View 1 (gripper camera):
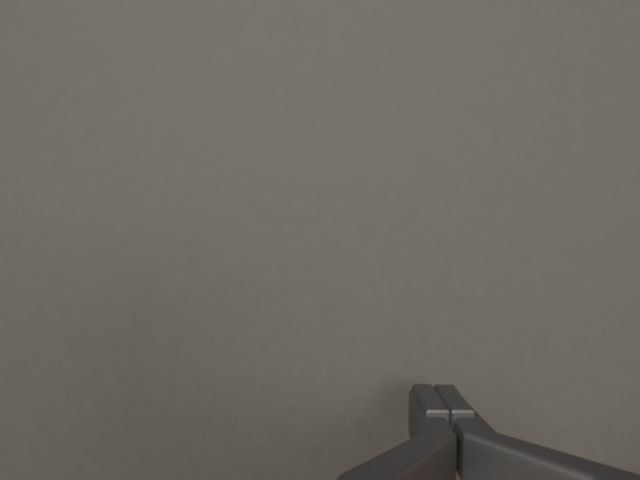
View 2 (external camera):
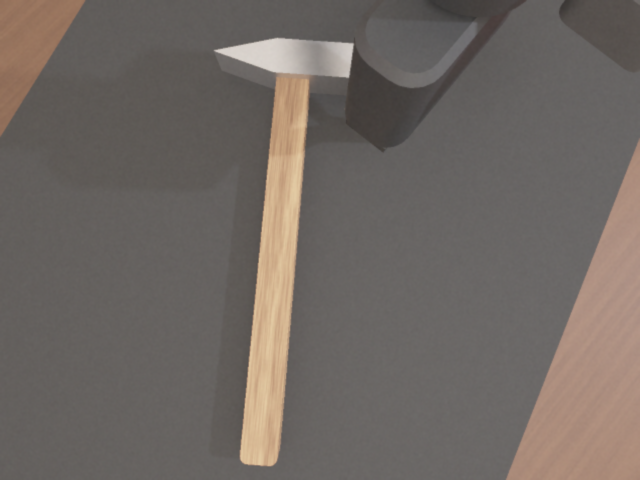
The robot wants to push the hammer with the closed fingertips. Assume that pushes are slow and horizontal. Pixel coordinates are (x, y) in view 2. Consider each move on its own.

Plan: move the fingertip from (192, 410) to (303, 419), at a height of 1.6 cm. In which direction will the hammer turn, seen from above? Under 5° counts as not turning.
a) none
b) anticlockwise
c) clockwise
b

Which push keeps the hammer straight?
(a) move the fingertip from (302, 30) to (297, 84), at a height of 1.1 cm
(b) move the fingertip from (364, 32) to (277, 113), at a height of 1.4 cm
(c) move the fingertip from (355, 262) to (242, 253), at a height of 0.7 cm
(a)

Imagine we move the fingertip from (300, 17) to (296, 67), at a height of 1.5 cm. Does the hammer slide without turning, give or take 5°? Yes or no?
Yes

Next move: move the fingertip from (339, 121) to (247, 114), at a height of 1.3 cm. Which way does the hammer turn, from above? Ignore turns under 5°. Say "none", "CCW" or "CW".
CW

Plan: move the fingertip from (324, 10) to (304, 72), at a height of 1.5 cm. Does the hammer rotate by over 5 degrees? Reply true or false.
false
